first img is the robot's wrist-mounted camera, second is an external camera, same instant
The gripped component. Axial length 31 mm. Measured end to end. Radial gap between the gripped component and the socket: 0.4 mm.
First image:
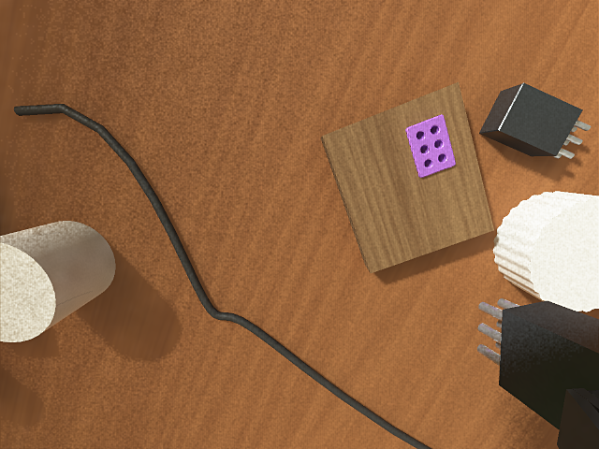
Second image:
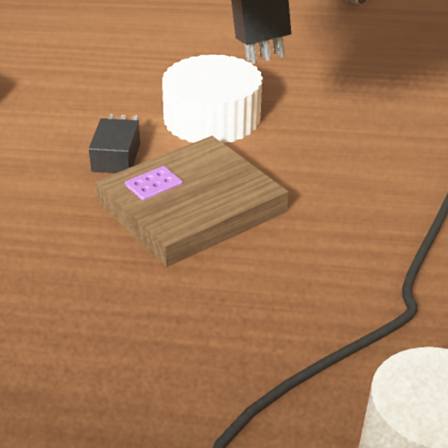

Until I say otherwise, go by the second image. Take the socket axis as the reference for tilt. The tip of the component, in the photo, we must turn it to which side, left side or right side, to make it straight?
left
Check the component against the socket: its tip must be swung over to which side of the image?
Left
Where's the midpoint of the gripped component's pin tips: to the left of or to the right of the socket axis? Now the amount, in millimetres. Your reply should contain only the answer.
right, 41 mm
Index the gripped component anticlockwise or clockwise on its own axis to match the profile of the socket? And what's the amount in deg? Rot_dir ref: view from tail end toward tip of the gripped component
anticlockwise, 17.8°
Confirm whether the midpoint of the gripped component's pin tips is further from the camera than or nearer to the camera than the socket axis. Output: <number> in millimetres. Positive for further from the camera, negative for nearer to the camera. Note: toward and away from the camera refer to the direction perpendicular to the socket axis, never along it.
8
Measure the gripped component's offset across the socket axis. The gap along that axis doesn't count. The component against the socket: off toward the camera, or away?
away
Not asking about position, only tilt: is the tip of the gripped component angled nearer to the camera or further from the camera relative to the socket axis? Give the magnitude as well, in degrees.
nearer, 12.0°
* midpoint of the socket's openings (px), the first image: (431, 146)
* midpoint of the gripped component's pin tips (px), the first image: (490, 325)
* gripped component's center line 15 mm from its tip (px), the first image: (565, 365)
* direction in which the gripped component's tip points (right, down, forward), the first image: [-0.23, -0.13, 0.96]
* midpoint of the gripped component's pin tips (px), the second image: (265, 58)
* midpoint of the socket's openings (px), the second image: (153, 181)
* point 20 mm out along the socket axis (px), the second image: (150, 134)
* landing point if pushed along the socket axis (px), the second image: (259, 168)
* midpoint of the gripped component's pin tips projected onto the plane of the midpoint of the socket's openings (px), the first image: (413, 259)
